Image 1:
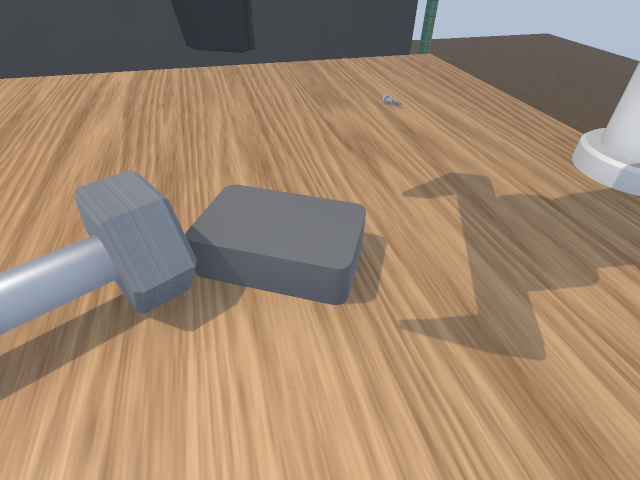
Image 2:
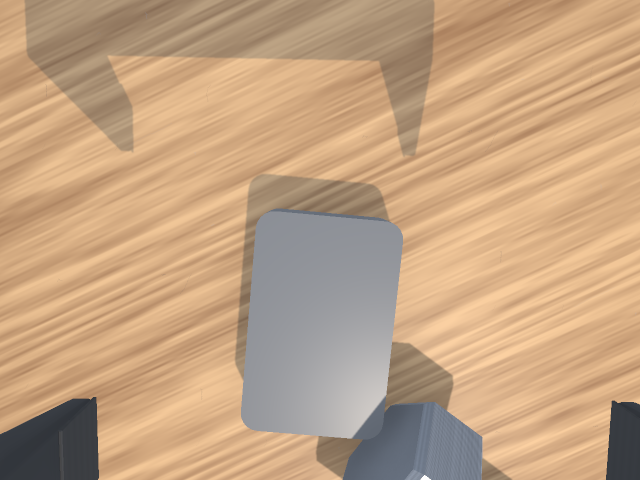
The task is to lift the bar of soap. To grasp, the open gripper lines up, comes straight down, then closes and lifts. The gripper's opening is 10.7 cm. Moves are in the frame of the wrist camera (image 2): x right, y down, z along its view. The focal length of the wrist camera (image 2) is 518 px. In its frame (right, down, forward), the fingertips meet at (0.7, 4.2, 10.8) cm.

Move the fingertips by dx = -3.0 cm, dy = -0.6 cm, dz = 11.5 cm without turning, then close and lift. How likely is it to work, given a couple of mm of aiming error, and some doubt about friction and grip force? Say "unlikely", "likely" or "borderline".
borderline

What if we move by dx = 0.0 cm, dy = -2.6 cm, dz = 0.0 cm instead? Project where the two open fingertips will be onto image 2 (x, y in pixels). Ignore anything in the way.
(98, 313) and (608, 318)

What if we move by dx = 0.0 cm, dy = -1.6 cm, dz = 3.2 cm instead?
(149, 334) and (542, 337)

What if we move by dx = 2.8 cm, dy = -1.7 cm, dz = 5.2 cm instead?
(260, 317) and (605, 321)
